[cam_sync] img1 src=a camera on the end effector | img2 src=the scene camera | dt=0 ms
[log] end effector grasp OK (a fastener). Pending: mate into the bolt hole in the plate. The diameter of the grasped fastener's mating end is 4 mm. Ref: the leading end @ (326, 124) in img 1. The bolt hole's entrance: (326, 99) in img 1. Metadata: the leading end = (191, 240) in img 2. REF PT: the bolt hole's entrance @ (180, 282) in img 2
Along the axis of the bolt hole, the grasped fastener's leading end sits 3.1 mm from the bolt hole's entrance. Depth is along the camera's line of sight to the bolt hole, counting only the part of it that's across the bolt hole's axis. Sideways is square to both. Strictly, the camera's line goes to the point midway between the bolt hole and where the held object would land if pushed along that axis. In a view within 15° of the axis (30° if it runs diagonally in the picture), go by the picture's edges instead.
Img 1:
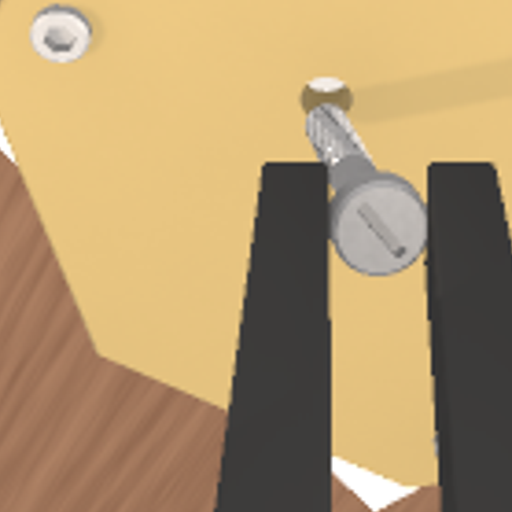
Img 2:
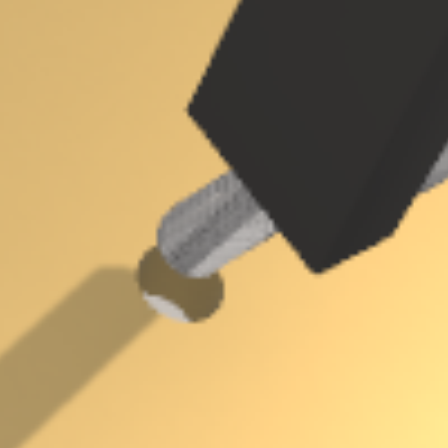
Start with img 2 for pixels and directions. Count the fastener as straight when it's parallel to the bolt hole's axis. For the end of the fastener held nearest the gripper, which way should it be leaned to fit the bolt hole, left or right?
left
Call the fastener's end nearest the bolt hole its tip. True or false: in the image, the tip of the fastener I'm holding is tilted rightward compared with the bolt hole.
False
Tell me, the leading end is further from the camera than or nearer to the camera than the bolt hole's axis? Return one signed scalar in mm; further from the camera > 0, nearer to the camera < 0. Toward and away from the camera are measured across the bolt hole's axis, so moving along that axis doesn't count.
+0.3
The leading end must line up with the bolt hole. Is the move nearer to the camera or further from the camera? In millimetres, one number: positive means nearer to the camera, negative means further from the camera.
+0.3
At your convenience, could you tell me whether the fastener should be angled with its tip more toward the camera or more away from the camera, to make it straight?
Toward
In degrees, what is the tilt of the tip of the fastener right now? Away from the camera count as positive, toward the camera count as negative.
+16°
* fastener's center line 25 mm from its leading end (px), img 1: (373, 214)
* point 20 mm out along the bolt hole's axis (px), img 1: (326, 234)
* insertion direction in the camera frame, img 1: [0.00, -0.53, 0.85]
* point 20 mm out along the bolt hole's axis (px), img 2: (304, 61)
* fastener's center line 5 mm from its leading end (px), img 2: (226, 218)
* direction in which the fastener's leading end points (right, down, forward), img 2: [-0.32, 0.40, 0.86]
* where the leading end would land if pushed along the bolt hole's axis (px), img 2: (173, 272)
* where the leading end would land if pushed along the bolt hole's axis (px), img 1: (326, 105)
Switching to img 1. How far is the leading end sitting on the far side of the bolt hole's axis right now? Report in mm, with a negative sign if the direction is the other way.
+0.7
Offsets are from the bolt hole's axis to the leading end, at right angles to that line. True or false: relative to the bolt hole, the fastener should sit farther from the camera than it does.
False
